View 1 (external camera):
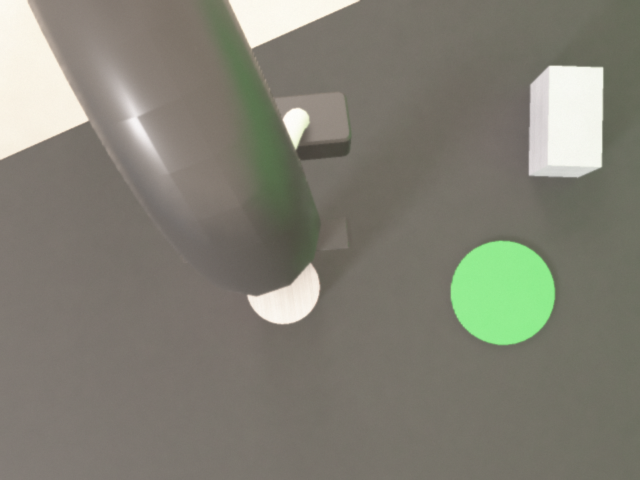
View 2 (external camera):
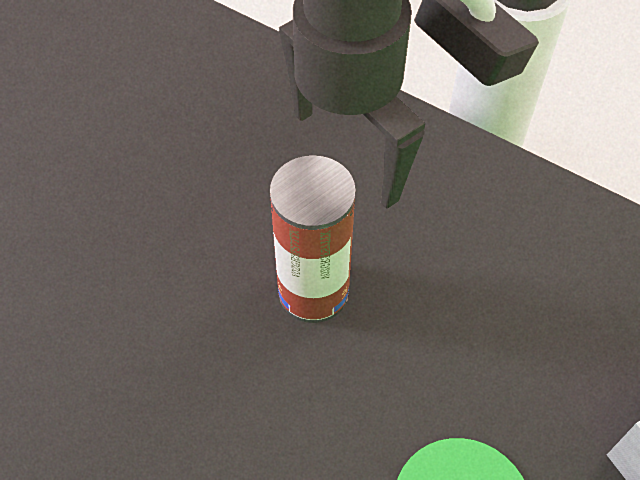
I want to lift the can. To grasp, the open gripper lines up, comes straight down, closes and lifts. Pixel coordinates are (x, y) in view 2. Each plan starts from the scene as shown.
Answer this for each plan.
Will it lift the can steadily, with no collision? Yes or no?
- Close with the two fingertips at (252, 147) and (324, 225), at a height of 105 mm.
No
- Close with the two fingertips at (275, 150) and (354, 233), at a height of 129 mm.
Yes
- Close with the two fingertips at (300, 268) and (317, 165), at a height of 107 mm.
Yes
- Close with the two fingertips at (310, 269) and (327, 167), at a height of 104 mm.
Yes
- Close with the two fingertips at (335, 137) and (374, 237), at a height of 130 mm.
No
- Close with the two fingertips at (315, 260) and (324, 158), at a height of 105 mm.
Yes
